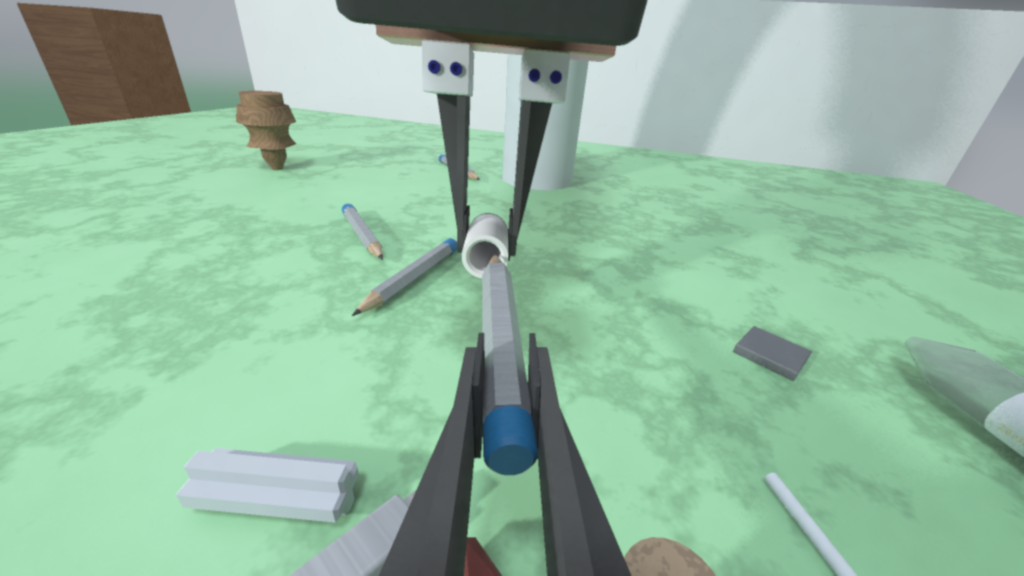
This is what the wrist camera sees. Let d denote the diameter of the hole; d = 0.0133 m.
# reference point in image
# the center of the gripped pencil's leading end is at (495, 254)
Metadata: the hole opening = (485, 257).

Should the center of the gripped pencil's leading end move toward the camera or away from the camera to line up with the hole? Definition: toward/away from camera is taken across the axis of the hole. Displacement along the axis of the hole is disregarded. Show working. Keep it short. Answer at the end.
Leading end at (495, 254), hole at (485, 257)
Gap along the axis ≈ 1.1 mm
Pushed straight in, it lands at (495, 253)
Its miss has a component of 4.8 px toward the camera
Scale that way ≈ 2.3 px/mm
Offset = 4.8 / 2.3 = 2.1 mm
=> Away

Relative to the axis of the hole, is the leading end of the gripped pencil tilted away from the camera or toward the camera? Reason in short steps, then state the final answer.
Leading end at (495, 254)
50 mm back along its center line: (500, 321)
If it were straight, that would be at (490, 316)
The difference has a component of 3.9 px away from the camera
At about 2.96 px/mm, that's 3.9 / 2.96 = 1.3 mm
Its tail end leans asin(1.3 / 50) = 1° that way, so its leading end points toward the camera
=> Toward
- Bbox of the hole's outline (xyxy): [468, 242, 501, 272]
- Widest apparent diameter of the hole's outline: 33 px
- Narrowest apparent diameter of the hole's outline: 30 px
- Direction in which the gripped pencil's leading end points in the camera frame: [-0.07, -0.46, 0.88]
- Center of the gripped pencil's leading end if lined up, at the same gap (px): (484, 258)
